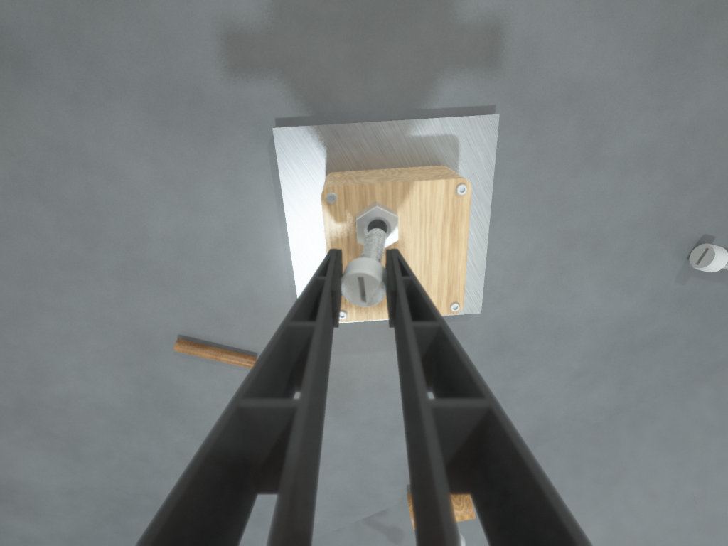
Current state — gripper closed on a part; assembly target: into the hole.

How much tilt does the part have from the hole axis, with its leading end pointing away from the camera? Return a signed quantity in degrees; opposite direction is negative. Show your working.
Leading end at (377, 236)
30 mm back along its center line: (367, 269)
If it were straight, that would be at (382, 259)
The difference has a component of 6.6 px away from the camera
At about 2.11 px/mm, that's 6.6 / 2.11 = 3.1 mm
Its tail end leans asin(3.1 / 30) = 6° that way, so its leading end points towards the camera
So: -6
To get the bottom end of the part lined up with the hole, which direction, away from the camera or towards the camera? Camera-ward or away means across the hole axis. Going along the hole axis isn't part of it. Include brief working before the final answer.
Leading end at (377, 236), hole at (377, 230)
Gap along the axis ≈ 2.5 mm
Pushed straight in, it lands at (376, 235)
Its miss has a component of 4.7 px away from the camera
Scale that way ≈ 1.87 px/mm
Offset = 4.7 / 1.87 = 2.5 mm
So: Towards
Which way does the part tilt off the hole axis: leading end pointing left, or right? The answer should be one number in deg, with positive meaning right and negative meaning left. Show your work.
Leading end at (377, 236)
30 mm back along its center line: (367, 269)
If it were straight, that would be at (382, 259)
The difference has a component of 16.5 px left
At about 2.3 px/mm, that's 16.5 / 2.3 = 7.2 mm
Its tail end leans asin(7.2 / 30) = 14° that way, so its leading end points right
So: 14
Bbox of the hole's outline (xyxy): [367, 220, 387, 239]
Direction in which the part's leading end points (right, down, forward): [0.16, -0.55, 0.82]
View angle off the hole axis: 19 degrees
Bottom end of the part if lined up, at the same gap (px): (378, 231)
